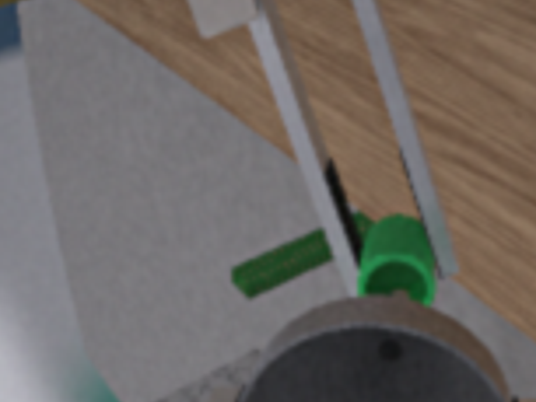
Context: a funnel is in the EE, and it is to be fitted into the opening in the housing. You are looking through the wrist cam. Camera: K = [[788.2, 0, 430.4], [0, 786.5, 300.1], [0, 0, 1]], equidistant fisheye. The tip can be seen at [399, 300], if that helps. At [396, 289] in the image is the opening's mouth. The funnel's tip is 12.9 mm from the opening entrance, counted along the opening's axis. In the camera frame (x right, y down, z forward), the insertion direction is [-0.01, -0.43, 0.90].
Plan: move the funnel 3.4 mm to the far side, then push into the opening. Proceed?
No. Tilt the funnel's tail end 2 degrees right and 3 degrees to the far side, pivoting on its tip. Then make that move, and push it straight in.
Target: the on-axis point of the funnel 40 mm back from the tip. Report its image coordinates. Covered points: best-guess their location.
[384, 384]
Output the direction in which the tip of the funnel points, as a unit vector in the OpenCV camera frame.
[0.03, -0.38, 0.93]
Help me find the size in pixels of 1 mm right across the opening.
4.2
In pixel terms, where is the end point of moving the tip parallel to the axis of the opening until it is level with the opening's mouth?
[401, 276]
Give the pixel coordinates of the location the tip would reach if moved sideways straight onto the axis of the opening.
[394, 313]
